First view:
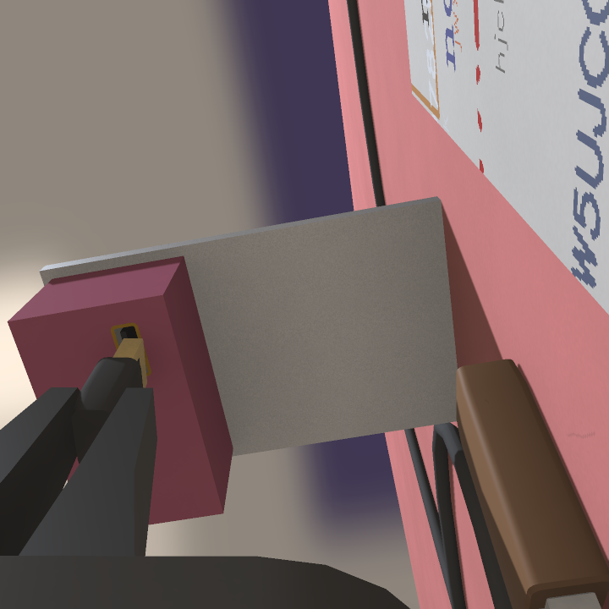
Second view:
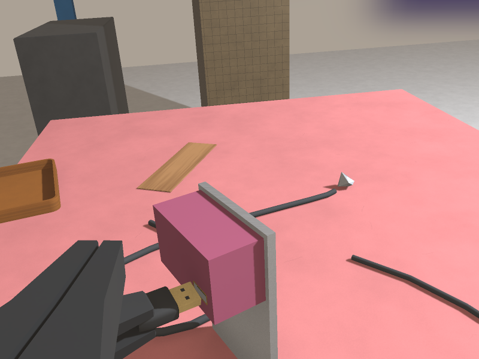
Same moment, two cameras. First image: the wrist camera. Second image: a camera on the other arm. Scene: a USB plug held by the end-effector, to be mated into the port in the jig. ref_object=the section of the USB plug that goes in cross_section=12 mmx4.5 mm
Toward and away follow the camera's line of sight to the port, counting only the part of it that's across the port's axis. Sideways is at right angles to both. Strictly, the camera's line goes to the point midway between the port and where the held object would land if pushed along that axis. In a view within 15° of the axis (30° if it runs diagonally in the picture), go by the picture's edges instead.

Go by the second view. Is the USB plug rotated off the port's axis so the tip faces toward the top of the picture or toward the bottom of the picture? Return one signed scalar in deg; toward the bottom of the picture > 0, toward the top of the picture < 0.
2
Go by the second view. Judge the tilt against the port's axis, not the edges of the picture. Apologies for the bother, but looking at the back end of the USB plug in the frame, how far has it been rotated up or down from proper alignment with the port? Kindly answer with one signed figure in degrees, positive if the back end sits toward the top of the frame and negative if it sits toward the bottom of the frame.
+2°
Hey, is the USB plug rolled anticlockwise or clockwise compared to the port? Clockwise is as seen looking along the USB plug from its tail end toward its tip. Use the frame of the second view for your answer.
clockwise
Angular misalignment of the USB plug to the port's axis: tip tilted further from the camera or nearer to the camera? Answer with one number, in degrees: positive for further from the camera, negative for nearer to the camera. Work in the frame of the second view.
-1
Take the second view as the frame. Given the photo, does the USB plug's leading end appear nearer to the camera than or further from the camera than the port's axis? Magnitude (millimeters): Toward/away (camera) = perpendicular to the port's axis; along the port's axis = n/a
further, 2.0 mm
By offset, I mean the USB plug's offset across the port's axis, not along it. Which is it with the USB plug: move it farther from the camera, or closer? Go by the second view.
Move it closer to the camera, 2.0 mm.
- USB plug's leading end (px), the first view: (135, 360)
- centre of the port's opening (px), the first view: (131, 351)
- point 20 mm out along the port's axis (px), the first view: (108, 394)
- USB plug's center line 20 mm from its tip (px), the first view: (111, 409)
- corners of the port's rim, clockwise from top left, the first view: (113, 329), (134, 325), (148, 372), (128, 376)
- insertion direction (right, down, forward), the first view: [-0.01, -0.37, 0.93]
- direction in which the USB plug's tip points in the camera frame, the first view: [0.01, -0.40, 0.92]
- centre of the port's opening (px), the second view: (200, 292)
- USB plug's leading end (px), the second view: (195, 292)
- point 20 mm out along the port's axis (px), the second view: (161, 309)
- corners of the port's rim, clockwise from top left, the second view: (193, 281), (205, 295), (206, 303), (194, 289)
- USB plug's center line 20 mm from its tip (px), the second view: (156, 308)
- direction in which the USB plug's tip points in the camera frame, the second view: [0.86, -0.24, 0.45]
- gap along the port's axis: 1.3 mm
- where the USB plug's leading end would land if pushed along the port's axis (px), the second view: (198, 291)
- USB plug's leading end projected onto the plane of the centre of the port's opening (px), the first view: (137, 358)
